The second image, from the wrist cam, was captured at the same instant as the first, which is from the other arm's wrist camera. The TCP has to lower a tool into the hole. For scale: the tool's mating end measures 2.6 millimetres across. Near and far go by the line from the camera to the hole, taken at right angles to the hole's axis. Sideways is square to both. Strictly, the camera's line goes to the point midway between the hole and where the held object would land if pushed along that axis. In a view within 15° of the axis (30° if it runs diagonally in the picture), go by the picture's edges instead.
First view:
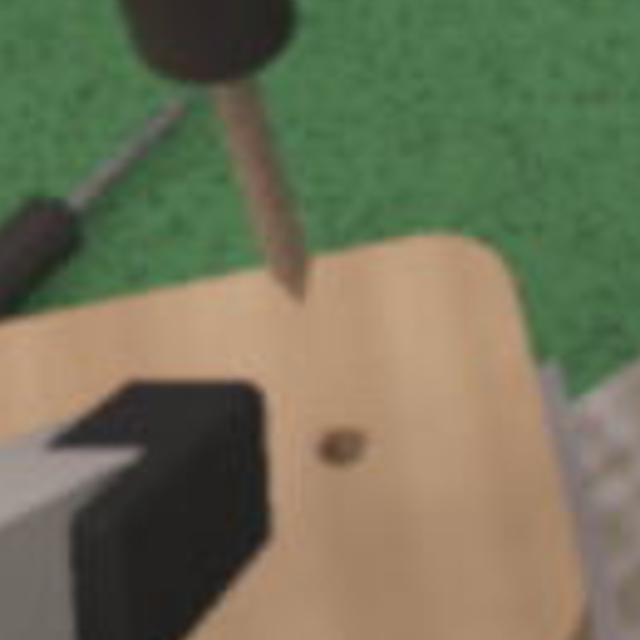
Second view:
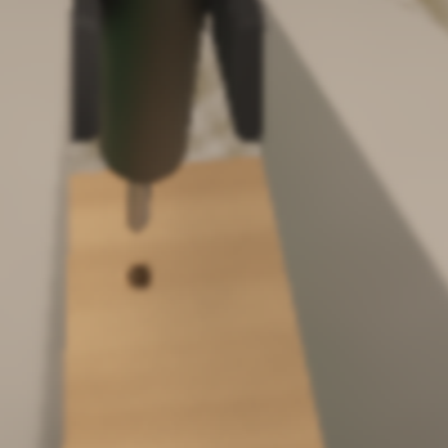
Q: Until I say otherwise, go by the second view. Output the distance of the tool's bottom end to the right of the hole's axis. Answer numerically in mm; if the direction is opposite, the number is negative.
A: -0.1
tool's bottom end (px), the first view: (301, 302)
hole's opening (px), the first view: (341, 442)
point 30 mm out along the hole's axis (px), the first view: (251, 134)
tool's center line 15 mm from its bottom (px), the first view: (252, 146)
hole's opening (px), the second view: (139, 275)
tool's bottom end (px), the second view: (135, 232)
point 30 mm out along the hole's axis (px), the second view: (134, 179)
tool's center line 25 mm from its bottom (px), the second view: (142, 141)
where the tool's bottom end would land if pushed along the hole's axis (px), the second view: (138, 275)
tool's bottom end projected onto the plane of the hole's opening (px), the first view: (341, 440)
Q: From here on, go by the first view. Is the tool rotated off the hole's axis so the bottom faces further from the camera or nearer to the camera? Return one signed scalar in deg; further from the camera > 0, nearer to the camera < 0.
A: 2
